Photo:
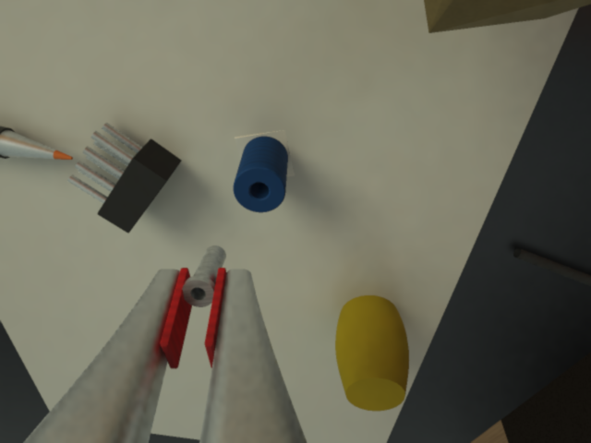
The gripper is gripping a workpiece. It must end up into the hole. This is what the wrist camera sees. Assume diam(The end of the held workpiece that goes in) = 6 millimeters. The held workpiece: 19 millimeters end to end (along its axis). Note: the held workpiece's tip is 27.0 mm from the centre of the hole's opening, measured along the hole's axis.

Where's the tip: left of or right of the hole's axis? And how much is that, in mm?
Left, 8.5 mm
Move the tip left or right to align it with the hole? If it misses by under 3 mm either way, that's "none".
Right
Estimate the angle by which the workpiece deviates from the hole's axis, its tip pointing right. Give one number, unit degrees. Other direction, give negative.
+4
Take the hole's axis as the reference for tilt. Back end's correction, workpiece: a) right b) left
a
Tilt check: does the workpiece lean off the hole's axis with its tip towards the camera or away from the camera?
Away
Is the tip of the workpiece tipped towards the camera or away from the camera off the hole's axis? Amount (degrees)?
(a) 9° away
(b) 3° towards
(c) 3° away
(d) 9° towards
a
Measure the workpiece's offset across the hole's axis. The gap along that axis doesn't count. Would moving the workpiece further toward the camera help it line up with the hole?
Yes
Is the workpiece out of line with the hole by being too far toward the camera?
No
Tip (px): (215, 254)
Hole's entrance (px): (259, 191)
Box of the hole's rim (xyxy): [249, 182, 268, 199]
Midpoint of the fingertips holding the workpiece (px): (206, 280)
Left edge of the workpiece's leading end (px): (205, 251)
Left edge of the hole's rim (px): (249, 188)
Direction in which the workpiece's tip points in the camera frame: [0.05, -0.43, 0.90]
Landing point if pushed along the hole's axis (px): (230, 204)
